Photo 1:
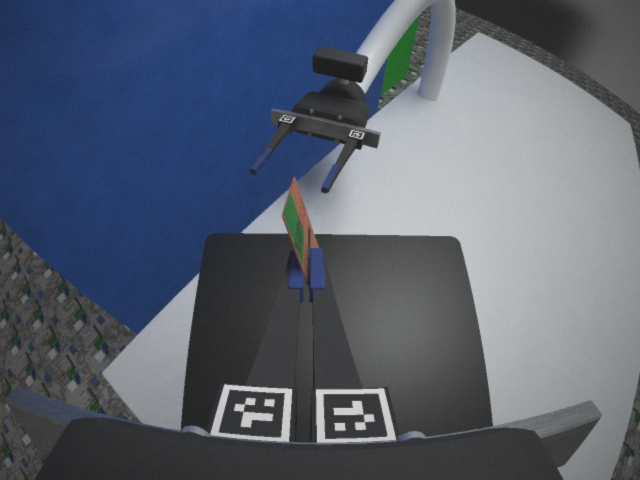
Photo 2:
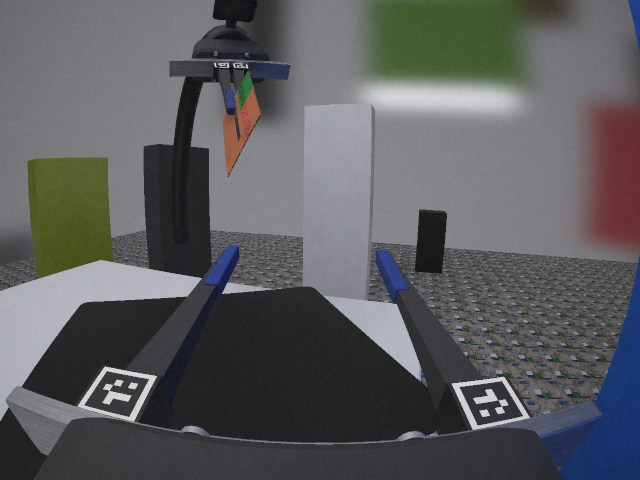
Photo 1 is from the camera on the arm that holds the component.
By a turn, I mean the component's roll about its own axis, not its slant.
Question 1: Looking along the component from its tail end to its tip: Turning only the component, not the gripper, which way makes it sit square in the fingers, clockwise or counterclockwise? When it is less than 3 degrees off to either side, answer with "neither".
Clockwise
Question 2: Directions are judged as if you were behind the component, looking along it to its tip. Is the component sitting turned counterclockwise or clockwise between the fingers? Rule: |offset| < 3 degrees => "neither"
Counterclockwise
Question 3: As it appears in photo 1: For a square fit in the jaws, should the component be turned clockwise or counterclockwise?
Clockwise
